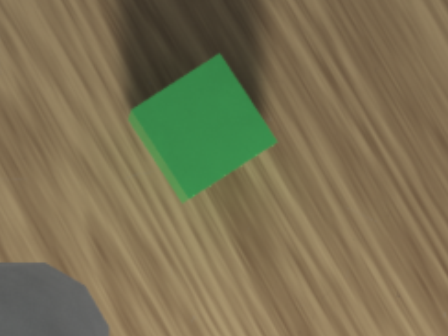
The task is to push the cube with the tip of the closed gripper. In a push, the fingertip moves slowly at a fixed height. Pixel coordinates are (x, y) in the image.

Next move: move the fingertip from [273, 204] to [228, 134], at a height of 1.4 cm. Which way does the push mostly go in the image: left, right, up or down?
up

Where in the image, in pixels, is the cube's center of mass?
[200, 130]

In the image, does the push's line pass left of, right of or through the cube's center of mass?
Right of it

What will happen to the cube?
It slides, and turns counterclockwise by about 25° (seen from above).
